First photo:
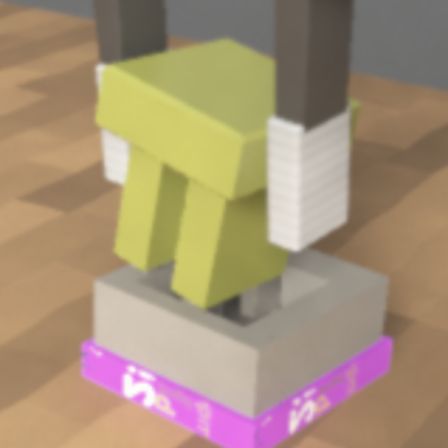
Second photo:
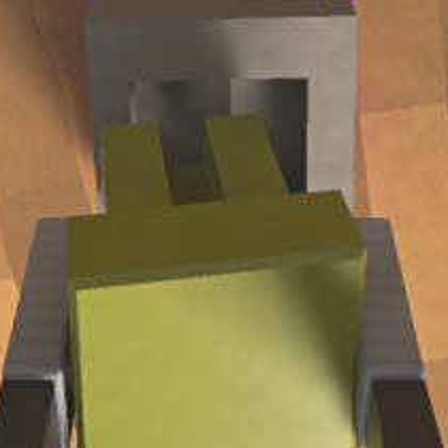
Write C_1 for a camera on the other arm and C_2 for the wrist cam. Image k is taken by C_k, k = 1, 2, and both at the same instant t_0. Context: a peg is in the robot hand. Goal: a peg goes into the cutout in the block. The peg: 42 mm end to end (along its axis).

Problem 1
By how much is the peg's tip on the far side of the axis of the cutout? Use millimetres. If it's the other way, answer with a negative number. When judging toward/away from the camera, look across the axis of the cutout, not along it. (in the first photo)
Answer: +1.5
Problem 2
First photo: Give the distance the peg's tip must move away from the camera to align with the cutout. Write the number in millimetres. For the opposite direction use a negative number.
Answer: -1.5
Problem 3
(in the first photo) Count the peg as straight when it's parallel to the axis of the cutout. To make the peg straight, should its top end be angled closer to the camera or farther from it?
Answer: It should be angled farther from the camera.
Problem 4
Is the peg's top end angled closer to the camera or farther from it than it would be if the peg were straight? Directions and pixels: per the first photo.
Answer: It's angled closer to the camera.
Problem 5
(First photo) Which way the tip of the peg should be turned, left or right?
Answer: It should be turned to the right.
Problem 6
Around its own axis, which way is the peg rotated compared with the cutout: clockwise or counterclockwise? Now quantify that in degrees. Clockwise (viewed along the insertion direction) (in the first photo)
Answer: 2° clockwise
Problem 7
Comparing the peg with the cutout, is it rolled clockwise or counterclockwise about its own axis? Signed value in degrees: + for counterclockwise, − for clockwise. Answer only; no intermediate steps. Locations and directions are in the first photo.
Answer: -2
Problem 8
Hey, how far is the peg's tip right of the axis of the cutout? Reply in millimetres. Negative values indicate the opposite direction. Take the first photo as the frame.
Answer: -7.5
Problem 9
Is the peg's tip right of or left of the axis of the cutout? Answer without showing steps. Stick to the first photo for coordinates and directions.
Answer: Left
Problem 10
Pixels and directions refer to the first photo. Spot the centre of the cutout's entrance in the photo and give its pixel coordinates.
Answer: x=233, y=281
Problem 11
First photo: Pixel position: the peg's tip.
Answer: x=199, y=267
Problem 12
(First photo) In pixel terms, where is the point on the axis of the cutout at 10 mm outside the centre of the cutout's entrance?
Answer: x=236, y=238
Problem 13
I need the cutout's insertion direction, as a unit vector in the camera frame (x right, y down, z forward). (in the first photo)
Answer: [-0.04, 0.89, 0.45]
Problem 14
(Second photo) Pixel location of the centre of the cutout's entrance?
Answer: x=219, y=156
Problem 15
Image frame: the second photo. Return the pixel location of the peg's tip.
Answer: x=180, y=183
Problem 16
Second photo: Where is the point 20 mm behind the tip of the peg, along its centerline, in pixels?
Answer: x=196, y=265
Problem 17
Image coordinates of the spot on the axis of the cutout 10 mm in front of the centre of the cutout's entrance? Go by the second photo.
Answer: x=220, y=194
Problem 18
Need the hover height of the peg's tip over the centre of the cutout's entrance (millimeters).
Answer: 2.2
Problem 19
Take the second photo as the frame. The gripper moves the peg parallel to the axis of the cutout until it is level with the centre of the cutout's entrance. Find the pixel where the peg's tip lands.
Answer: x=180, y=175
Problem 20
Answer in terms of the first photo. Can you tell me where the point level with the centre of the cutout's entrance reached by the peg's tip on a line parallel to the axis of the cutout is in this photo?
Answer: x=198, y=276
